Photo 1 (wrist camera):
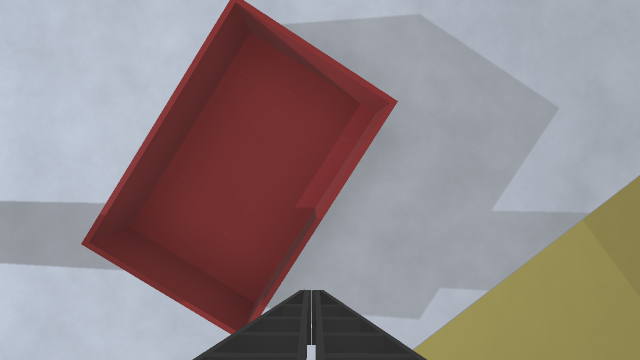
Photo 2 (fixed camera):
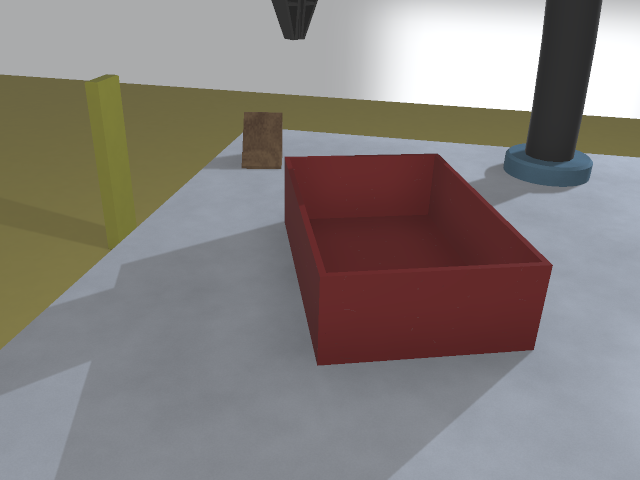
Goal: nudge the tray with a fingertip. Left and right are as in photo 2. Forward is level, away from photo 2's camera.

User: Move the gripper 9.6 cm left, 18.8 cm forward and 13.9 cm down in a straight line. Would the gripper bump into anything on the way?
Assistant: No
